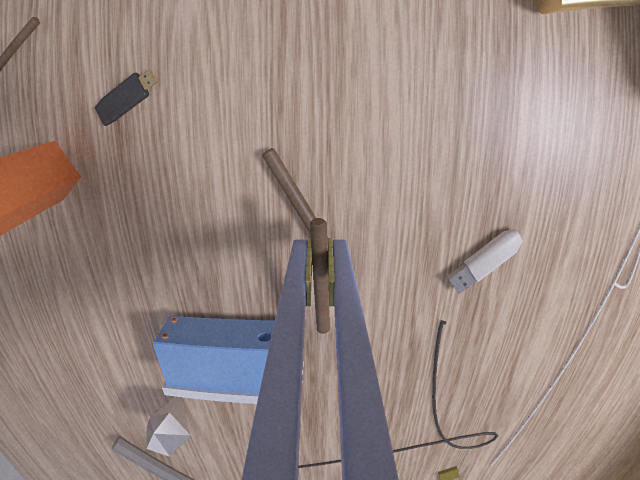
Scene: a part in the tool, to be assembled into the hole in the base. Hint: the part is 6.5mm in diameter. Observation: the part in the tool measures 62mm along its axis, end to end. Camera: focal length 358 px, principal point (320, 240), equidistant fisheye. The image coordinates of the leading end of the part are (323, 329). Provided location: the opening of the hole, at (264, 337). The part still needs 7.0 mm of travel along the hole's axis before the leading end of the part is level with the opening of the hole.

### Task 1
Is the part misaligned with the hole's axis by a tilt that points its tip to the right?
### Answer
yes
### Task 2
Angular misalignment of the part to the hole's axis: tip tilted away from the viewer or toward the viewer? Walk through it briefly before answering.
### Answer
If it were straight, the part would be seen about 52° from end-on
It's seen about 40° from end-on
Its back end leans 52 - 40 = 12° toward the viewer, so its tip points away from the viewer
=> away
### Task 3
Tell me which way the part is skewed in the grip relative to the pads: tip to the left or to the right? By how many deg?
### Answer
right, 2 degrees
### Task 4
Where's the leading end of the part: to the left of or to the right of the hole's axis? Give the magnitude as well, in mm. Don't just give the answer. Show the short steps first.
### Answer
Tip at (323, 329), hole at (264, 337)
Gap along the axis ≈ 7.0 mm
Pushed straight in, it lands at (323, 340)
Its miss has a component of 58.2 px to the right
Scale that way ≈ 2.0 px/mm
Offset = 58.2 / 2.0 = 29.1 mm
=> right, 29.1 mm
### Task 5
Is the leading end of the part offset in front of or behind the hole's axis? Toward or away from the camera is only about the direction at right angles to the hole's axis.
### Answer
in front
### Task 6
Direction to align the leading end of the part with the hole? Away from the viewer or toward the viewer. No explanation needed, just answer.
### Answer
away
